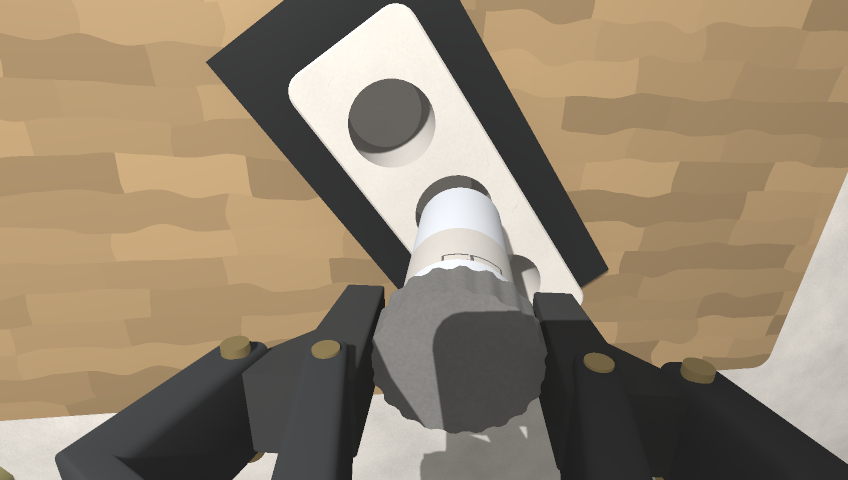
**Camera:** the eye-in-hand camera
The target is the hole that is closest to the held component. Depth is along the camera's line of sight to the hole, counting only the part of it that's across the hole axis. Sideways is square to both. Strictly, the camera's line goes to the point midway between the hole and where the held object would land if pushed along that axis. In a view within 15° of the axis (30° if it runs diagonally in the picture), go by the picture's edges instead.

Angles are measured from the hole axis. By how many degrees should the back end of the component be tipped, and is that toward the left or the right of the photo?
11.1°, toward the right.

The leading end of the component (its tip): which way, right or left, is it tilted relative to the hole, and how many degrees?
Right, 11.1°

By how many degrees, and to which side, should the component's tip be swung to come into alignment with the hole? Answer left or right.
11.1 degrees, left

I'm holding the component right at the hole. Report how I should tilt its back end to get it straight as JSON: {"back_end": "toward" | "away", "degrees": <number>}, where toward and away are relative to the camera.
{"back_end": "away", "degrees": 6.9}

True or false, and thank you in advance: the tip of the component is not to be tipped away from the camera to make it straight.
True
